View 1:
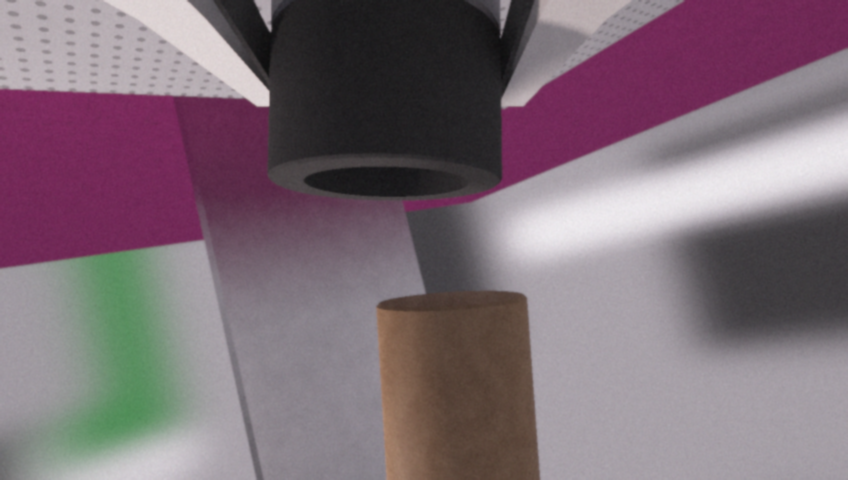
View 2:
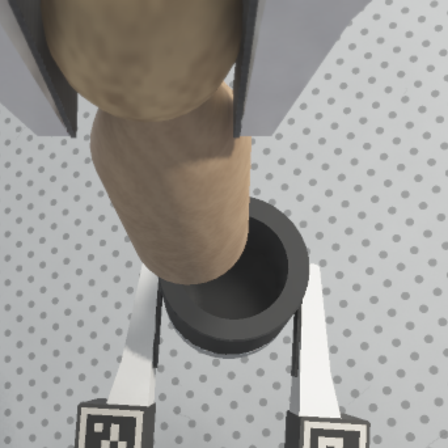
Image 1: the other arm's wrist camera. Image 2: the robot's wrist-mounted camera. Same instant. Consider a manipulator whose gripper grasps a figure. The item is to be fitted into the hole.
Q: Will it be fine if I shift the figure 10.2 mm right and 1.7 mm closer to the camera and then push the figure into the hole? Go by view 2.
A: No. Swing the figure's tail end 4° right, pivoting on its leading end. Then make that move, and guide it straight in.
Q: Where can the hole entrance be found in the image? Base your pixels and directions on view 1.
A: [387, 184]
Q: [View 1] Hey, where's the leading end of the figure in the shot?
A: [450, 297]
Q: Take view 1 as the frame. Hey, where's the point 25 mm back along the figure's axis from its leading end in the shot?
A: [461, 454]
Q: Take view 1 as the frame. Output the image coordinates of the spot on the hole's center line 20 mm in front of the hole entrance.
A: [386, 309]
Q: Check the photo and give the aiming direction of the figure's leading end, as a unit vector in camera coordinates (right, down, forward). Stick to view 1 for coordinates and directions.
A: [-0.06, -1.00, 0.03]
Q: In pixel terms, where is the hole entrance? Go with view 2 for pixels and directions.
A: [233, 265]
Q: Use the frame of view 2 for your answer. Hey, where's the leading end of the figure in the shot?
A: [189, 229]
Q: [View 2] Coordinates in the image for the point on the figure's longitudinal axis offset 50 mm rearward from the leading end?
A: [158, 82]
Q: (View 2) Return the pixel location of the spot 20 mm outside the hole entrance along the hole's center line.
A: [239, 237]
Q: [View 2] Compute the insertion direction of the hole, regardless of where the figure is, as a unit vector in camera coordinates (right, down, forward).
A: [-0.01, 0.21, 0.98]
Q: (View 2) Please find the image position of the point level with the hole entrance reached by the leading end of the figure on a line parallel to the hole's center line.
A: [191, 256]
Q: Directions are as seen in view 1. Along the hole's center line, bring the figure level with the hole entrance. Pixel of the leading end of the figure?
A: [450, 186]
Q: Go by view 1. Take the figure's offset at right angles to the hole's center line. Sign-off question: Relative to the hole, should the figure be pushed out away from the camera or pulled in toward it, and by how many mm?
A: In toward the camera, 1.6 mm
